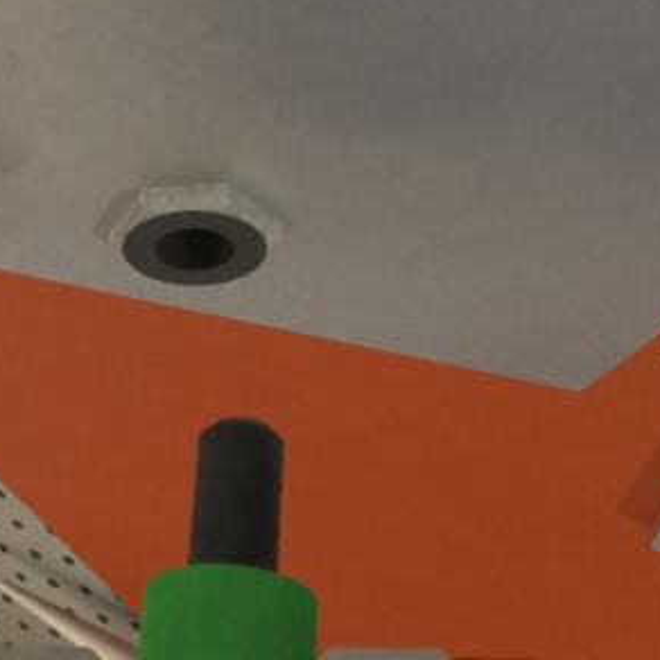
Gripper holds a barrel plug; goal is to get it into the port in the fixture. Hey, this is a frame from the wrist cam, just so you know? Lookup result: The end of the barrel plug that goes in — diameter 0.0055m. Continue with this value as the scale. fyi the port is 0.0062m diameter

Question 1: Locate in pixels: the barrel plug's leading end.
(242, 430)
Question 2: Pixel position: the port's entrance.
(194, 249)
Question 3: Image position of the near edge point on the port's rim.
(194, 228)
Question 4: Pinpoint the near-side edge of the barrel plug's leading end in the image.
(242, 416)
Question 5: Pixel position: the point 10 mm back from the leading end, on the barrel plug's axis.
(231, 581)
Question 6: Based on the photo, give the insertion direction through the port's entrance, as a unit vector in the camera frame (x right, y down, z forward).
[0.01, -0.82, 0.58]
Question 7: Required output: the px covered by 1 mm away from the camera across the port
6.7
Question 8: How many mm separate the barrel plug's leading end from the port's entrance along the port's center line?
20.0 mm
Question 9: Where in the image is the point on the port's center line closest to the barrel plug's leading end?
(193, 497)
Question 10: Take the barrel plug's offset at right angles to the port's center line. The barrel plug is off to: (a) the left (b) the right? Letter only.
b
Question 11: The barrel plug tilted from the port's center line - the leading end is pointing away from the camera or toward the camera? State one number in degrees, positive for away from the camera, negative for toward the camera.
+1.1
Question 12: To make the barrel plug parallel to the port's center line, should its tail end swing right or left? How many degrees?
right, 4.3°
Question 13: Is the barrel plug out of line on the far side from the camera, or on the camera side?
On the camera side, 11.1 mm.
